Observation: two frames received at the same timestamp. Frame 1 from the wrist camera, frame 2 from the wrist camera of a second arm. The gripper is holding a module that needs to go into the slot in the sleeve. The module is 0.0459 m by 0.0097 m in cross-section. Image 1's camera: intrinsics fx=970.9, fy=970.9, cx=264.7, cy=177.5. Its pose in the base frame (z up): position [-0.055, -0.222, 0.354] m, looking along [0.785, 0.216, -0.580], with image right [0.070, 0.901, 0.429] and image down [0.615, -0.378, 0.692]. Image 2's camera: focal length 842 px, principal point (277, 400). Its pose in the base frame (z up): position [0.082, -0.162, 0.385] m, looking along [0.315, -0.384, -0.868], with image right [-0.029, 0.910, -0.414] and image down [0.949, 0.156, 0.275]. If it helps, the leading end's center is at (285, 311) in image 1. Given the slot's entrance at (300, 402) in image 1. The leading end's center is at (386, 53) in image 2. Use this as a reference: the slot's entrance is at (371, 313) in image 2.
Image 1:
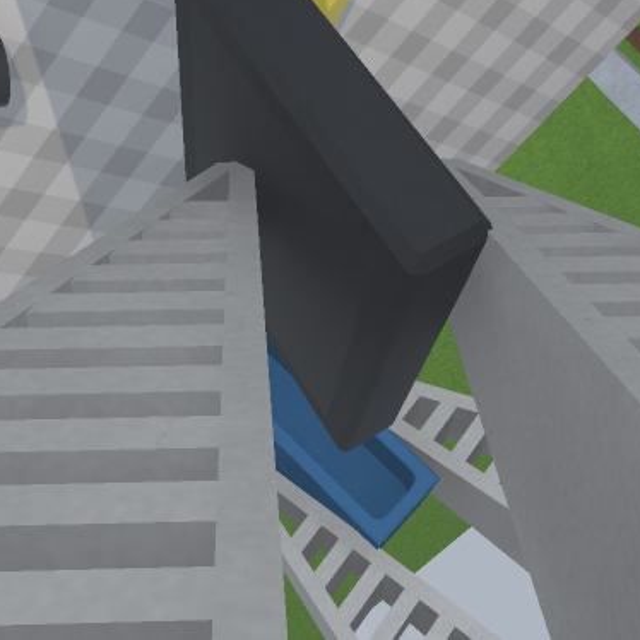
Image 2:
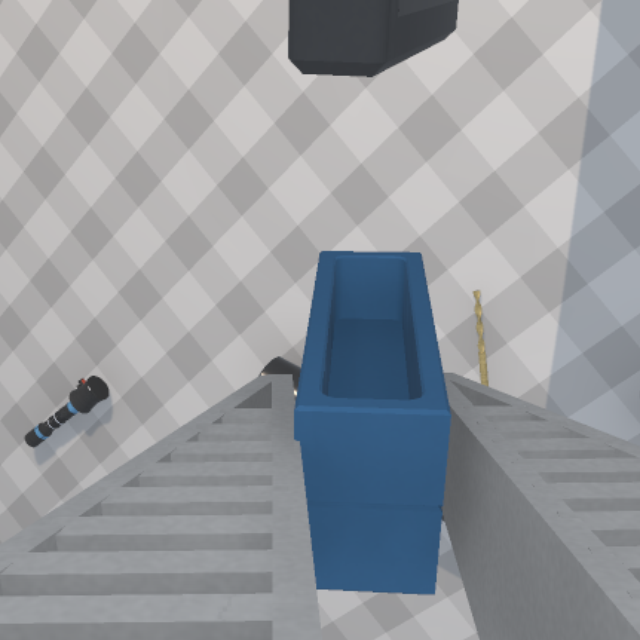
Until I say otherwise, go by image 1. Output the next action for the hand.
Twist the module 14° counterclockwise, as seen from its rear end. Shift the module 5 mm right and 4 mm closer to the camera. Then slide it straight in.
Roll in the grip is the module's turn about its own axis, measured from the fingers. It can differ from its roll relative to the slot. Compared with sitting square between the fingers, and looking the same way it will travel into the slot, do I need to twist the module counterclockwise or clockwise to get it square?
clockwise
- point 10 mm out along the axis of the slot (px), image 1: (303, 384)
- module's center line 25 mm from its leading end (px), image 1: (296, 235)
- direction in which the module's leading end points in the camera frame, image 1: [-0.04, 0.51, 0.86]
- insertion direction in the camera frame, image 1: [-0.03, 0.50, 0.86]
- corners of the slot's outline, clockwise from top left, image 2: (336, 255), (405, 256), (423, 399), (321, 396)
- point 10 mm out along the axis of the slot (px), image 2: (374, 236)
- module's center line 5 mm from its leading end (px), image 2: (388, 6)
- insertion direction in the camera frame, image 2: [0.02, 0.89, 0.46]
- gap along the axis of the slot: 30 mm
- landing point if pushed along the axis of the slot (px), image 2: (376, 295)
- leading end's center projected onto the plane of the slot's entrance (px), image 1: (277, 375)
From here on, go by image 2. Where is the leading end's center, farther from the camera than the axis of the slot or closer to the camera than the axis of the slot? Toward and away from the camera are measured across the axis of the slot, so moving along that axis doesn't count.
farther
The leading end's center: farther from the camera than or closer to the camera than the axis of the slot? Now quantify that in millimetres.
6 mm farther
